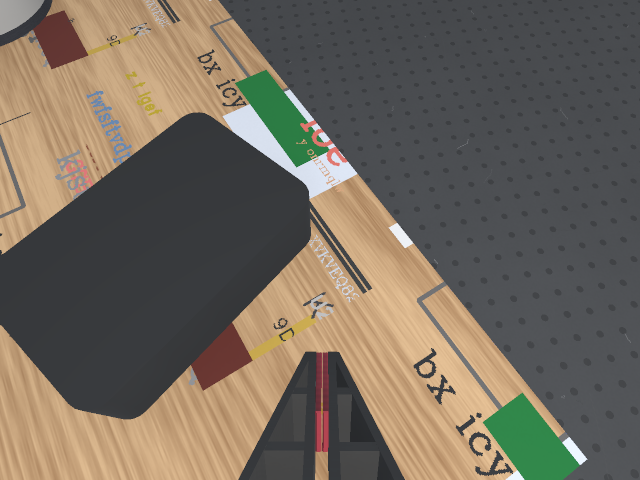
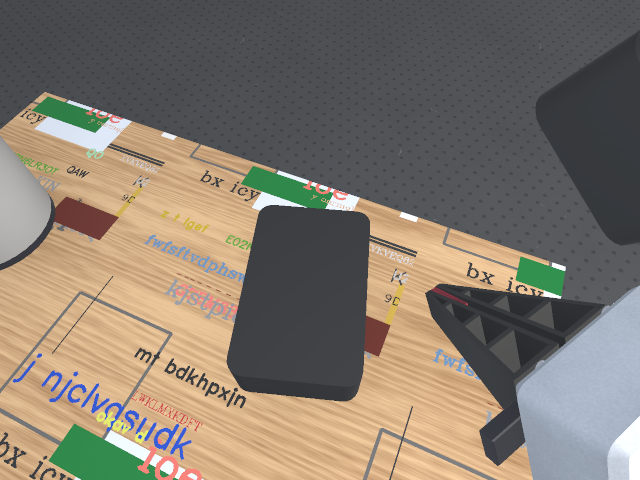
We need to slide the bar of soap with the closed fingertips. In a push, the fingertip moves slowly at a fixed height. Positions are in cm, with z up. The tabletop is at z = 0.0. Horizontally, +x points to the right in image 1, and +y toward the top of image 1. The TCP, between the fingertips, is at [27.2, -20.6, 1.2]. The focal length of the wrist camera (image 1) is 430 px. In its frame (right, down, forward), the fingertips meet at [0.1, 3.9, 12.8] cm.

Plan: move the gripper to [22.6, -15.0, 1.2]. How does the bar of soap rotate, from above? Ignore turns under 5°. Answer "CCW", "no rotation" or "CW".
CCW

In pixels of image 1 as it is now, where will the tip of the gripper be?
[194, 208]

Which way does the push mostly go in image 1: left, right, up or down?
up

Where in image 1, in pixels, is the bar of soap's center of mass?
[165, 254]
